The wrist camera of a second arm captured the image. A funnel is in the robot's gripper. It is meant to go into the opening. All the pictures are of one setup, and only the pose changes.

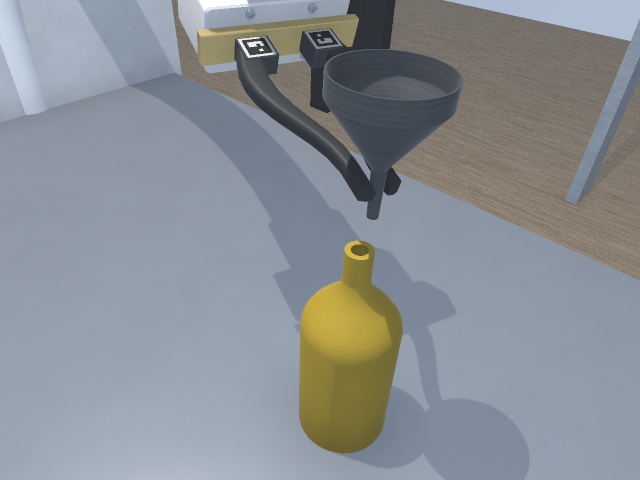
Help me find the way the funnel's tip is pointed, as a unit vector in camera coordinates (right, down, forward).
[-0.04, 0.77, 0.63]

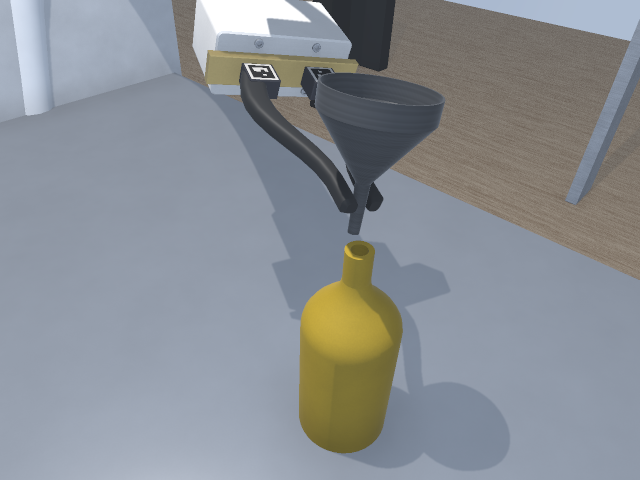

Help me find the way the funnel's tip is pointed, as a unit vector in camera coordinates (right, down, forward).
[-0.13, 0.86, 0.49]

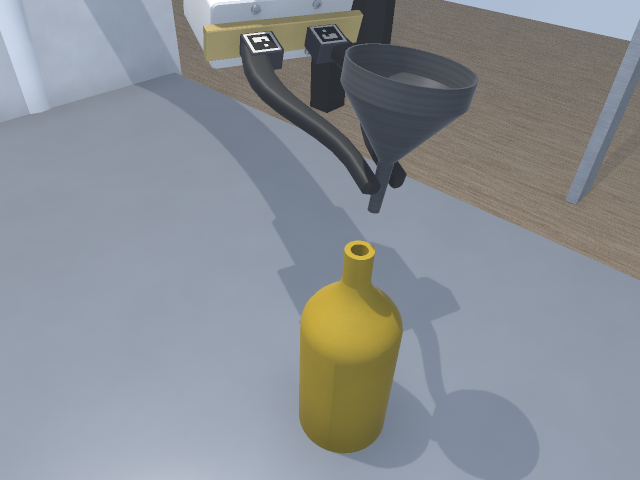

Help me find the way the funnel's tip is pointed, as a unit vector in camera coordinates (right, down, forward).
[-0.15, 0.80, 0.59]

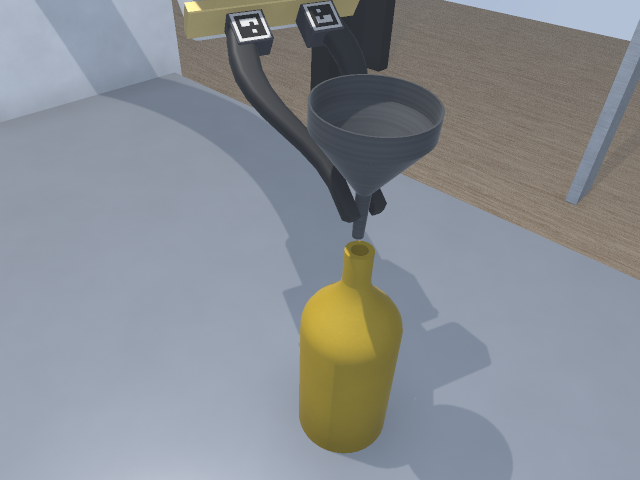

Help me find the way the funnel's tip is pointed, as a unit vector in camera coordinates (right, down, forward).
[-0.05, 0.74, 0.67]

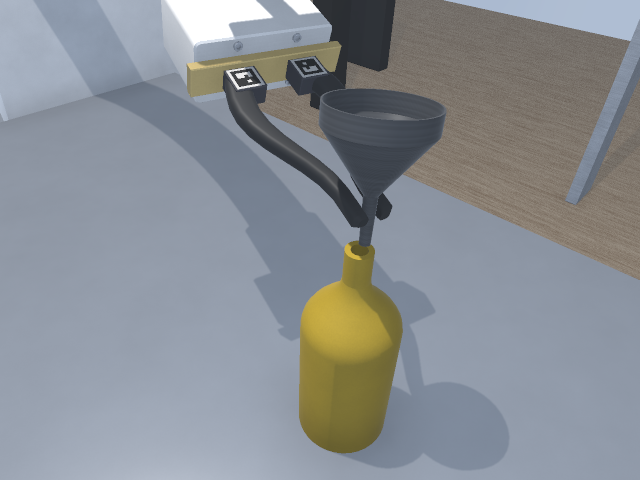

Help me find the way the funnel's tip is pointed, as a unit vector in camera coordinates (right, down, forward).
[-0.06, 0.87, 0.49]
